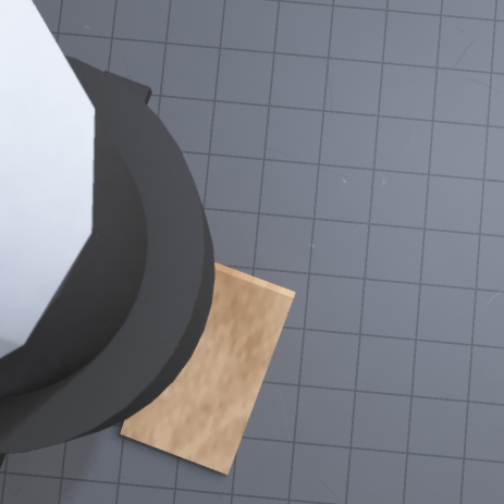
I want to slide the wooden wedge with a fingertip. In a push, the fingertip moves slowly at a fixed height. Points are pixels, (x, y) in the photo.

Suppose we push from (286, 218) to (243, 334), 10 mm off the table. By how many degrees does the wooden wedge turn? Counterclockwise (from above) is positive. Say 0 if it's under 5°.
-17
